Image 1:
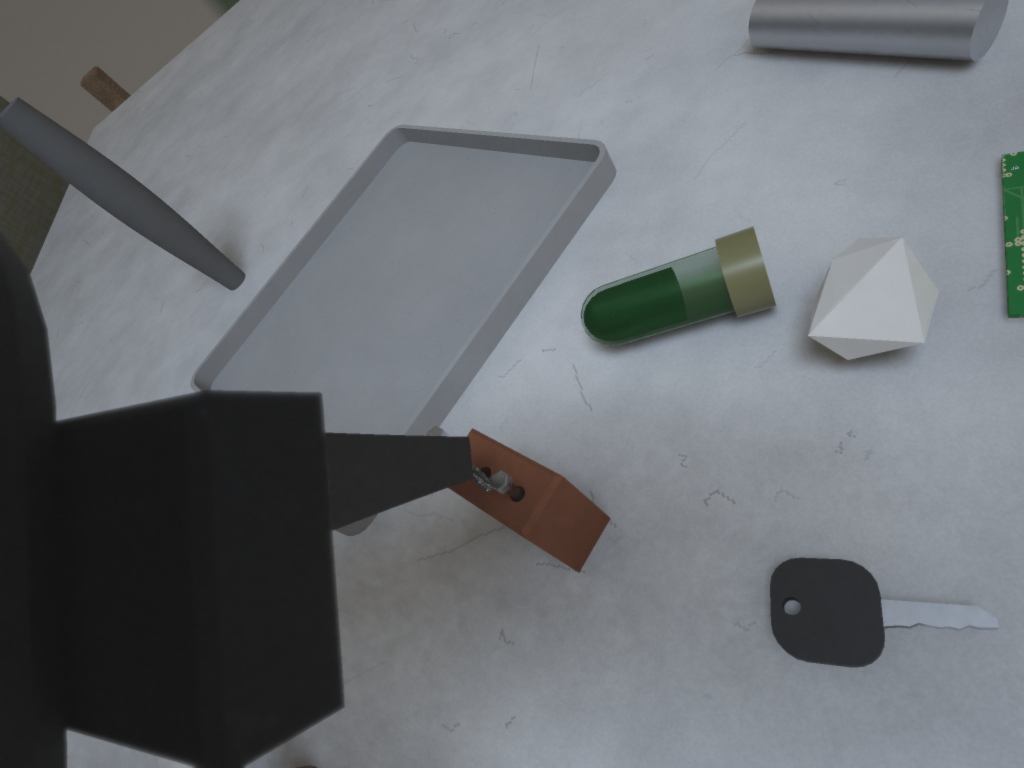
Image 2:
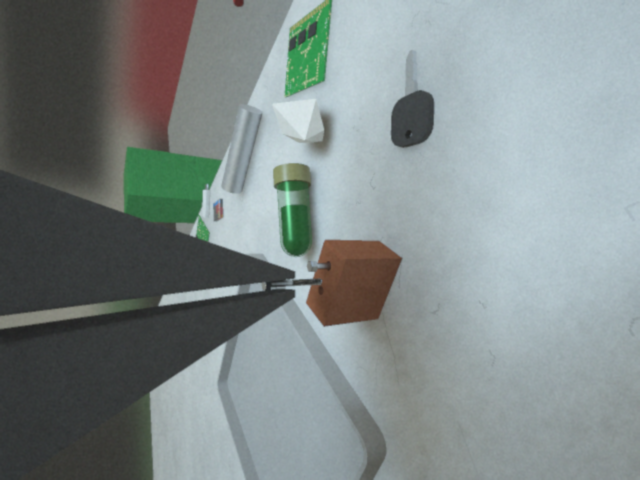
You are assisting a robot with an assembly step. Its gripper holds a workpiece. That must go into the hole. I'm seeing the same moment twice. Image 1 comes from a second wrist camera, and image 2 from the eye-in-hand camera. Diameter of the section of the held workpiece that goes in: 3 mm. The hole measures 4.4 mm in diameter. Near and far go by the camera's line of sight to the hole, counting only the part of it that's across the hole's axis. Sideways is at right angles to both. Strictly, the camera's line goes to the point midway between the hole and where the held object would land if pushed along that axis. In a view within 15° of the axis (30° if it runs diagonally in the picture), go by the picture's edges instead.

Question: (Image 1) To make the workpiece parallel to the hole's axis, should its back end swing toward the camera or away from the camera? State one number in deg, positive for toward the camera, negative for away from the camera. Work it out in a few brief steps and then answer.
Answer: If it were straight, the workpiece would be seen about 39° from end-on
It's seen about 42° from end-on
Its back end leans 42 - 39 = 3° away from the camera, so its leading end points toward the camera
Answer: 3
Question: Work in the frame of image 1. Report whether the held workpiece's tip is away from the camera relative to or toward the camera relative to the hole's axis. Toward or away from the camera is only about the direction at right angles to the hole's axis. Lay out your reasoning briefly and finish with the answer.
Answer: Image 1: leading end at (489, 486), hole at (484, 474)
Image 2: leading end at (320, 281), hole at (320, 290)
Let g be the gap along the axis, d the offset away from image 1's camera, and s the offset downward in image 1
s ≈ 1.9 mm
In image 1 it looks -2.9 mm out along the axis: 0.64 g + 0.77 d - 0.01 s = -2.9
In image 2 it looks -3.8 mm across the axis (down is positive): 0.77 d + 0.63 s = -3.8
Solving: g = 3.3 mm, d = -6.5 mm
Answer: toward
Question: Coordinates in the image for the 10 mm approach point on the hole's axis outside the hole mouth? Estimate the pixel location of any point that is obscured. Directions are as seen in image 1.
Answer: (464, 459)
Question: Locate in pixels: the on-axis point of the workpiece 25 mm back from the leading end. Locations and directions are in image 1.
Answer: (435, 437)
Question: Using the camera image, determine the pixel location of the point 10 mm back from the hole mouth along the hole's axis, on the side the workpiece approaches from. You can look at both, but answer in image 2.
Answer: (301, 291)
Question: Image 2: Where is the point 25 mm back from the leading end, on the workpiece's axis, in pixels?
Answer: (265, 284)
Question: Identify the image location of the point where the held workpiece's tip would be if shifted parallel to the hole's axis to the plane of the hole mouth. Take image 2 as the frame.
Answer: (326, 281)
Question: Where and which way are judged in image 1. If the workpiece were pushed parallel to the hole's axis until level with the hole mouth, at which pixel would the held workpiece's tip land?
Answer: (495, 491)
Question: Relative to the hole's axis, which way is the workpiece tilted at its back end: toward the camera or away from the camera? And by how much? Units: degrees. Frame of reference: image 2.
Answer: away, 6°
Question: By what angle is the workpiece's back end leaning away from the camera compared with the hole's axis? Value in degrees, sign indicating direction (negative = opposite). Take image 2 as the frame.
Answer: 6
